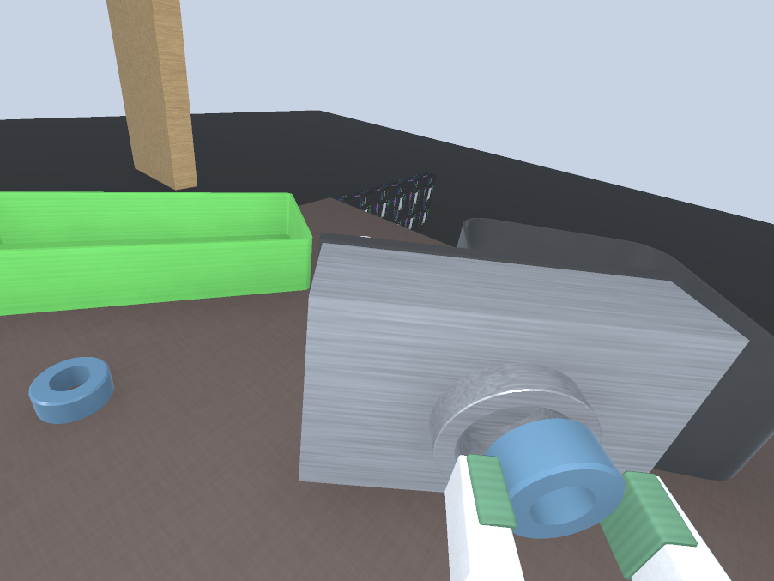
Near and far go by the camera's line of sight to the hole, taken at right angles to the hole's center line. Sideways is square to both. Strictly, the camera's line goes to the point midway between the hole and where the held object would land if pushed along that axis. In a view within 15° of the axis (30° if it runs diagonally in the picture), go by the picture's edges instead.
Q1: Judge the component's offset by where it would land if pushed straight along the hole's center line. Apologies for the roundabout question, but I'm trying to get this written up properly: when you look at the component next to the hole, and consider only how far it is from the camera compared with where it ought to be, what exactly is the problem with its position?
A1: It's too close to the camera
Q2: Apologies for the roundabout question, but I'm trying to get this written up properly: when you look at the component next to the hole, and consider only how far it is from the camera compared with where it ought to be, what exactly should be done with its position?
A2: Move it farther from the camera
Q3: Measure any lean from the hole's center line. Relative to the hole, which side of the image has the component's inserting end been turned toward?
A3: Left
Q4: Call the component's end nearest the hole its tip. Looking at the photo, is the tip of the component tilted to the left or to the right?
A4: To the left.
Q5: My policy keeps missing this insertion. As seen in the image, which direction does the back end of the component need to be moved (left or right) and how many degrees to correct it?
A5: Left, 3.8 degrees
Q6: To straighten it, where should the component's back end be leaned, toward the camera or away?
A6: It should be leaned toward the camera.
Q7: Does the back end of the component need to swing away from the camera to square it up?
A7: No
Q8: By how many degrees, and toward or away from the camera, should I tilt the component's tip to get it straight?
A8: 2.4 degrees, away from the camera.
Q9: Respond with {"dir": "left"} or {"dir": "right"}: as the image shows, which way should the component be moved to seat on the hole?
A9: {"dir": "left"}
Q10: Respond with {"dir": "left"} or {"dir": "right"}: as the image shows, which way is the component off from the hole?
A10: {"dir": "right"}
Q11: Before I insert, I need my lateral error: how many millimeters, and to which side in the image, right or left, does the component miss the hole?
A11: 6 mm, right
